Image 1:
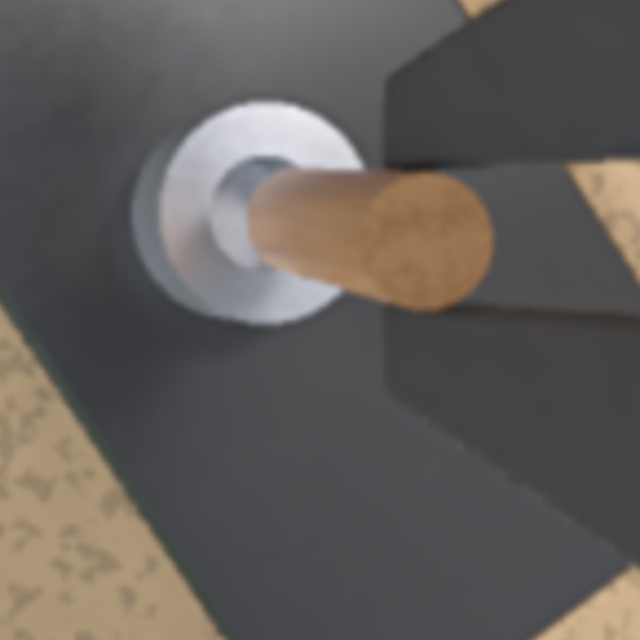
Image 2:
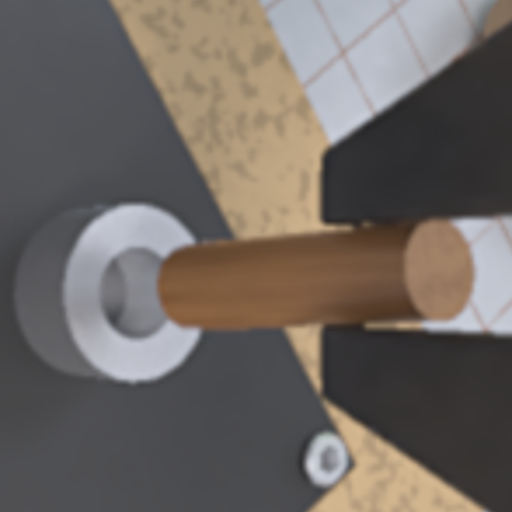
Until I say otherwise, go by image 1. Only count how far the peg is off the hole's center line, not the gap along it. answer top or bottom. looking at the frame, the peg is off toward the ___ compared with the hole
bottom

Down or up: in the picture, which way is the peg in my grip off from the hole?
down

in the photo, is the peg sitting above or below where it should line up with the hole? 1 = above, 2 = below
2

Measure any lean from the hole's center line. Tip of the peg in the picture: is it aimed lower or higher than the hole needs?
higher

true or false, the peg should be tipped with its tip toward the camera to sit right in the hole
true

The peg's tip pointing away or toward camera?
away
